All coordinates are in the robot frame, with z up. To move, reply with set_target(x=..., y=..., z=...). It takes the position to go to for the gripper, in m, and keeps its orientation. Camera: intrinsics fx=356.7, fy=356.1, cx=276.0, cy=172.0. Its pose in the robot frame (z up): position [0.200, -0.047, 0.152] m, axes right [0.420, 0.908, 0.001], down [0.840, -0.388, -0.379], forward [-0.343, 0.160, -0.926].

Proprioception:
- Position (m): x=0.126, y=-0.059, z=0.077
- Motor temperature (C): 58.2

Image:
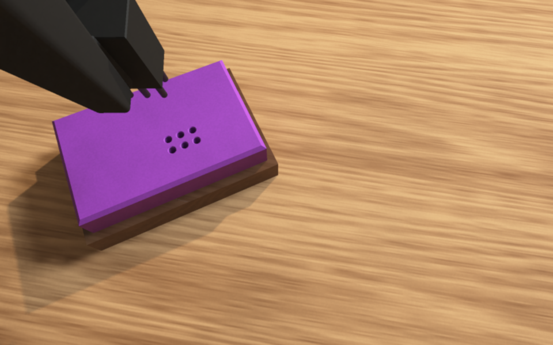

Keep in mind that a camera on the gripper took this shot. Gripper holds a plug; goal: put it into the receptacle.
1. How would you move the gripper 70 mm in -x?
set_target(x=0.056, y=-0.059, z=0.077)

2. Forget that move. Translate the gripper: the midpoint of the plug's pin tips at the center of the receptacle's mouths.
set_target(x=0.126, y=-0.057, z=0.041)
